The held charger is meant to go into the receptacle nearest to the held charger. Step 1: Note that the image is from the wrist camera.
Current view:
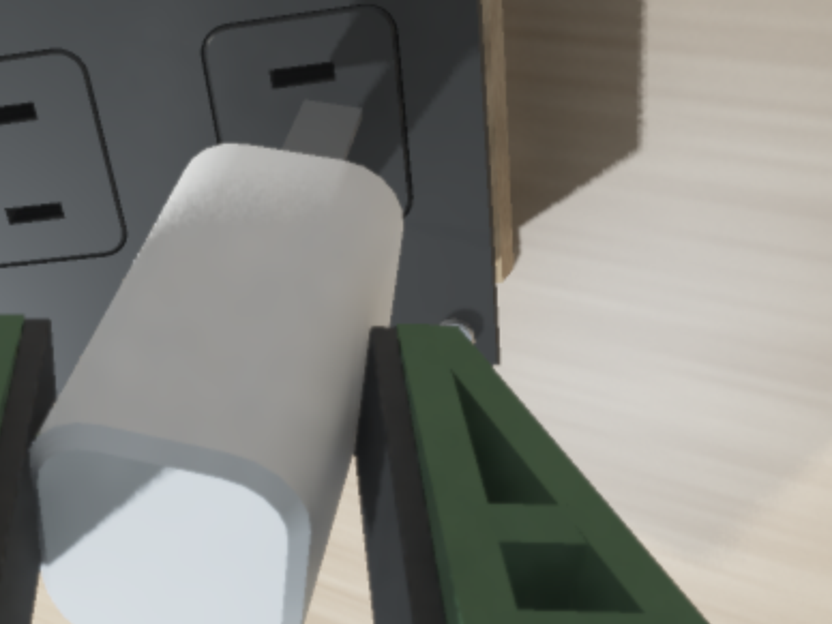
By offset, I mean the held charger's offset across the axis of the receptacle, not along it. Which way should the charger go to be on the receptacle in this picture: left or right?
left
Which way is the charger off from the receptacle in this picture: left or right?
right
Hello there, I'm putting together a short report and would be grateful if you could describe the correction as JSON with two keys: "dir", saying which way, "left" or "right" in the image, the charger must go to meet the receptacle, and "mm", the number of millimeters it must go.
{"dir": "left", "mm": 2}
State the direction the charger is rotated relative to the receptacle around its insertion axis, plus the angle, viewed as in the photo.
clockwise, 12°
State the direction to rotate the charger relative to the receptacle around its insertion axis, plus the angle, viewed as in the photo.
counterclockwise, 12°
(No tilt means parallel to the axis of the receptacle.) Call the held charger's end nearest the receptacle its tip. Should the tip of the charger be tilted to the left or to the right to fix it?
The tip should be tilted to the left.
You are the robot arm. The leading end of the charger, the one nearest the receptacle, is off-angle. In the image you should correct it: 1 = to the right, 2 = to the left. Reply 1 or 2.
2
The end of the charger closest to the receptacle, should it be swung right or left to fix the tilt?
It should be swung left.
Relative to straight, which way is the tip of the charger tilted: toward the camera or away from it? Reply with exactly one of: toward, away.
toward
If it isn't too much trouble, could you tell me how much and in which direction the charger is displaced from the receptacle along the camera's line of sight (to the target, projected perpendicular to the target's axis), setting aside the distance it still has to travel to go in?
2 mm away from the camera
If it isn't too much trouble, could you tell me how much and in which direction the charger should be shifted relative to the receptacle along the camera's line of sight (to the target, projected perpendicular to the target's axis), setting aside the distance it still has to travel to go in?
2 mm toward the camera
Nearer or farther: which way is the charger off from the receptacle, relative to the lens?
Farther
